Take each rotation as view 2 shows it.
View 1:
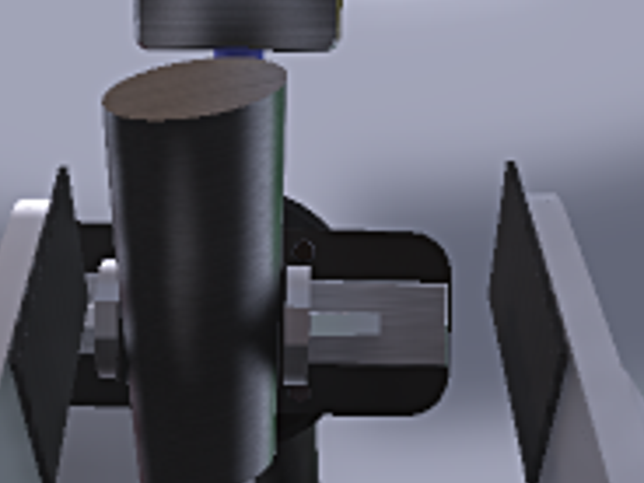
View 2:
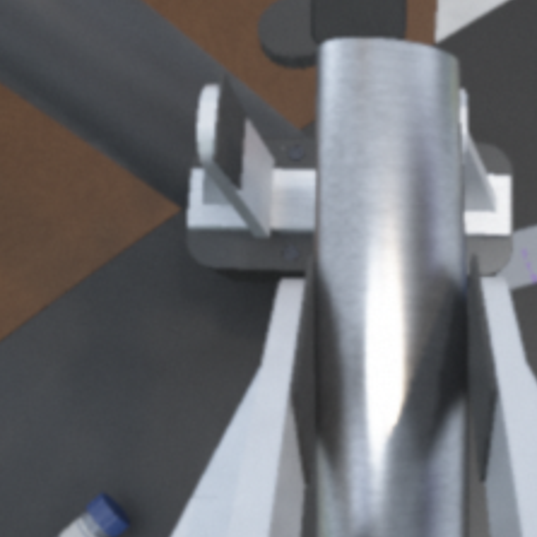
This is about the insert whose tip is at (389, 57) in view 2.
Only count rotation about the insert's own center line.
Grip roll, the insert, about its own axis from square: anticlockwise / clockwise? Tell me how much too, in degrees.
clockwise, 22°
